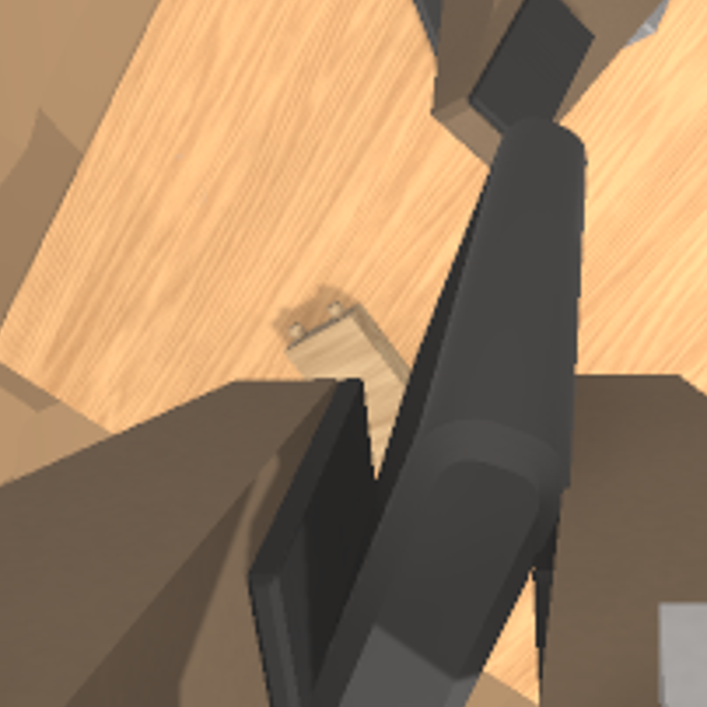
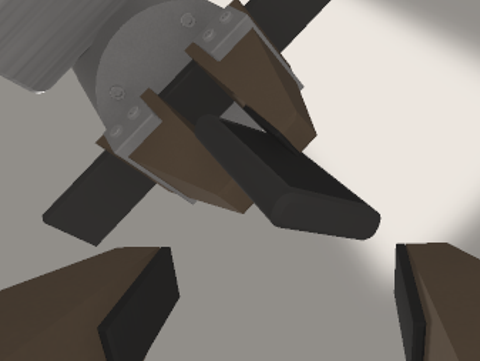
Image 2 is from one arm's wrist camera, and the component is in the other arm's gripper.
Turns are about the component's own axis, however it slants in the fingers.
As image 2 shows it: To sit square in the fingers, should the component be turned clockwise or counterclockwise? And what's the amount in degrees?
24 degrees clockwise

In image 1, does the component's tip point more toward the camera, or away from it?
away
